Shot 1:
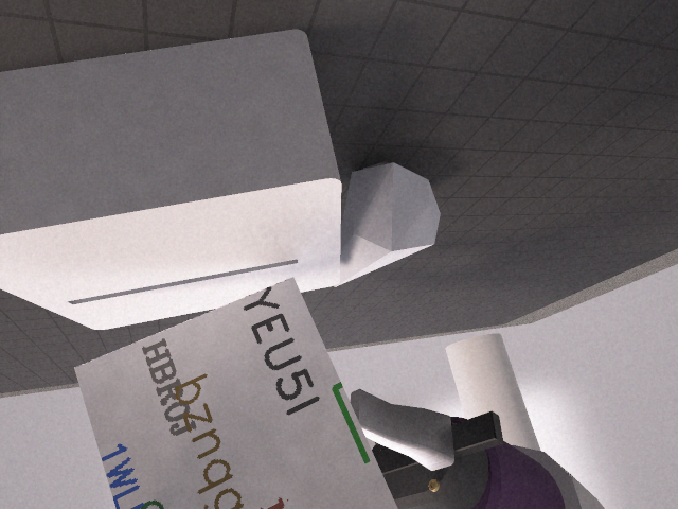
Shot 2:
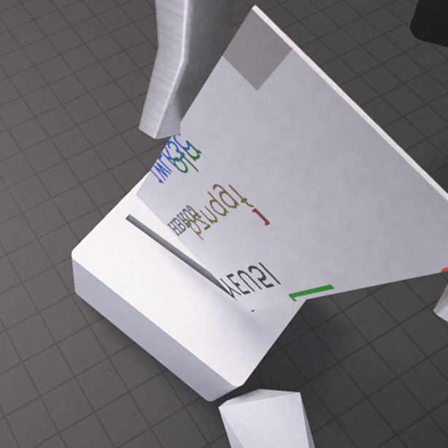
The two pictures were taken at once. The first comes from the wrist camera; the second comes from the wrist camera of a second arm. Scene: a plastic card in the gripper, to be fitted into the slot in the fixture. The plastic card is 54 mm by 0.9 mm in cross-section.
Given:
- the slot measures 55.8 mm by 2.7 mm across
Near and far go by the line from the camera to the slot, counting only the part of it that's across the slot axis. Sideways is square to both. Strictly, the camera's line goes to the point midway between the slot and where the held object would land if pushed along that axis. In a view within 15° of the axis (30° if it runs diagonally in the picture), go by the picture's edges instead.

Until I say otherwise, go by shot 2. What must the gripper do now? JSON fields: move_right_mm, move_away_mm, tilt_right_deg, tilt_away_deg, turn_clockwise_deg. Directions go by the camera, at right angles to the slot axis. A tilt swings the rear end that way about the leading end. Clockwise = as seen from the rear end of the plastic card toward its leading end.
{"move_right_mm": 0.3, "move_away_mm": 1.1, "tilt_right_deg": -12, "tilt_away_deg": 9, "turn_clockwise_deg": -5}
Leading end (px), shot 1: (190, 319)
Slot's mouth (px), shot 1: (185, 281)
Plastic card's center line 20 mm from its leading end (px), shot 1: (219, 398)
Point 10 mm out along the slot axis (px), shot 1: (189, 320)
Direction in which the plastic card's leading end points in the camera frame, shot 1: [-0.42, -0.87, 0.25]
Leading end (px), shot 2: (191, 251)
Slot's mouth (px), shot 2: (188, 260)
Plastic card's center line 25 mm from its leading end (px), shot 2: (220, 232)
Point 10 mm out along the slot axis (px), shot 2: (194, 248)
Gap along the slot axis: 9 mm
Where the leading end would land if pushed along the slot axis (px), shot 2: (186, 262)
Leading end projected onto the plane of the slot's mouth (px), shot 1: (187, 283)
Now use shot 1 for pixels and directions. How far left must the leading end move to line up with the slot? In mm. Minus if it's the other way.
0
